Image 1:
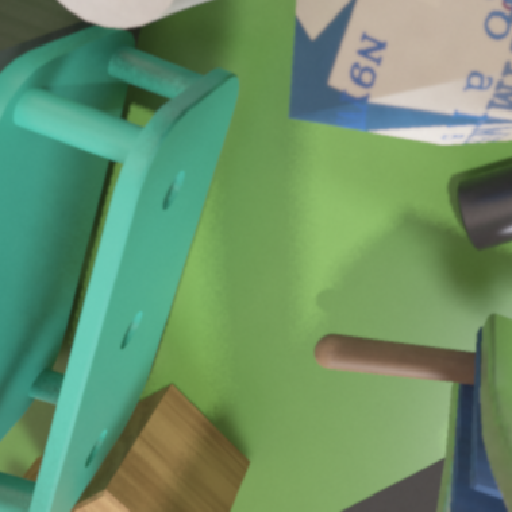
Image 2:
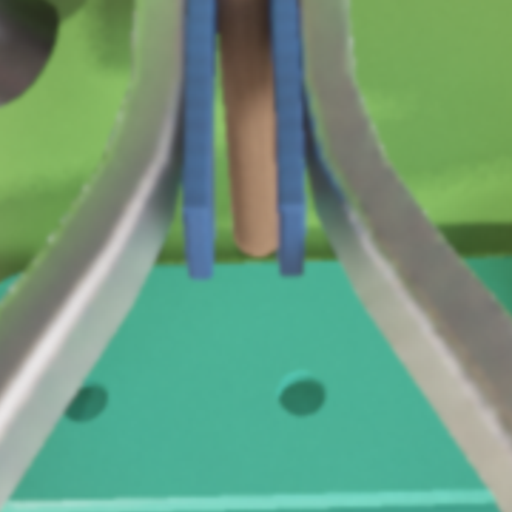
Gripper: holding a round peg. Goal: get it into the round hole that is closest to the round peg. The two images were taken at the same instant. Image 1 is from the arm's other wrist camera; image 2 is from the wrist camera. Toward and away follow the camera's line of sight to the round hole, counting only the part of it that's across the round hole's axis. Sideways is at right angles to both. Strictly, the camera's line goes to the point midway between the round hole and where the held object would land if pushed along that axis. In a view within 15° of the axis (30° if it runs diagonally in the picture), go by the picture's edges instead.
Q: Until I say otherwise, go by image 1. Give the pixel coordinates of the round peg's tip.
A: (314, 348)
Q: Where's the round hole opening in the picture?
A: (131, 330)
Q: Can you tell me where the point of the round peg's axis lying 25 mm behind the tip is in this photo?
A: (459, 366)
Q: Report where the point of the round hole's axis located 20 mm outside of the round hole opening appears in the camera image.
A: (259, 372)
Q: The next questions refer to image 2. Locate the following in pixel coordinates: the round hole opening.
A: (301, 393)
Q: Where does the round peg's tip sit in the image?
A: (259, 248)
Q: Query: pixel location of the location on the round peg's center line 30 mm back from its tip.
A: (243, 14)
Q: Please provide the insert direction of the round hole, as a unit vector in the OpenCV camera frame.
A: [0.00, 0.69, 0.73]
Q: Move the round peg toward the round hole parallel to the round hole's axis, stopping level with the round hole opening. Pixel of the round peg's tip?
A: (261, 368)
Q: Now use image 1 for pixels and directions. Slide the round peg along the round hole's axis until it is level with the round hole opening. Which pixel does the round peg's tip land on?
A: (150, 292)
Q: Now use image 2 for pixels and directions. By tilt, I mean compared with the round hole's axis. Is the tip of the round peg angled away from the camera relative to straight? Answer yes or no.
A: no
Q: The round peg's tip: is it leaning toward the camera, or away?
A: toward
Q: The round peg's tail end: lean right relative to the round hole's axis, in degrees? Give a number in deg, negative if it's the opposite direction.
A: -2
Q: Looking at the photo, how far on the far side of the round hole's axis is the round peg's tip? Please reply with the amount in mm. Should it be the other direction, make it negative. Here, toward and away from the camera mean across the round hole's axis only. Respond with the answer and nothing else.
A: 3
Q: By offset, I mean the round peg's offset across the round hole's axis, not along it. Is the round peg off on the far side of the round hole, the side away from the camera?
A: Yes
